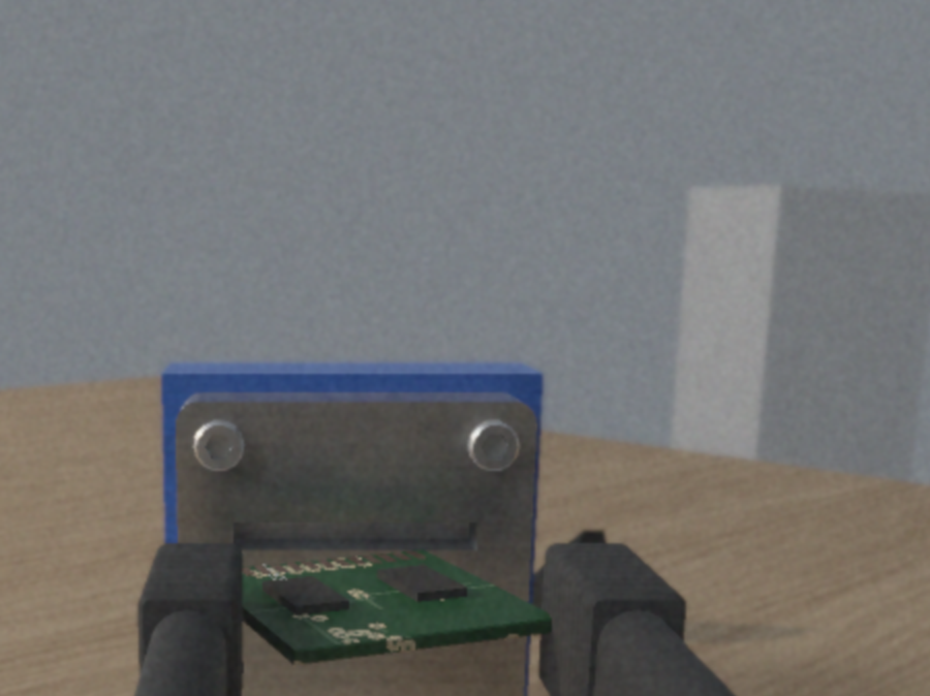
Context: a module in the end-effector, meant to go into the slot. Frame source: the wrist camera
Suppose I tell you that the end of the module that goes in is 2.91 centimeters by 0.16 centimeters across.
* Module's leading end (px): (314, 566)
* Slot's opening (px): (354, 536)
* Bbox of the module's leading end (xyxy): [199, 549, 422, 584]
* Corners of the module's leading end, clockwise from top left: (199, 570), (422, 549), (422, 561), (199, 584)
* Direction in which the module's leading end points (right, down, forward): [-0.35, -0.22, 0.91]
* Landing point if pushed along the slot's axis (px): (312, 547)
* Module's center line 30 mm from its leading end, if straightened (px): (324, 645)
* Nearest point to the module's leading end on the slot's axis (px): (359, 554)
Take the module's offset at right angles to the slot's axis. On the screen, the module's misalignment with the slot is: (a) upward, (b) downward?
(b) downward
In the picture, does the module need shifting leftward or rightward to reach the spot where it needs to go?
It needs shifting rightward.
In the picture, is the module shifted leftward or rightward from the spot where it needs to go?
It's shifted leftward.
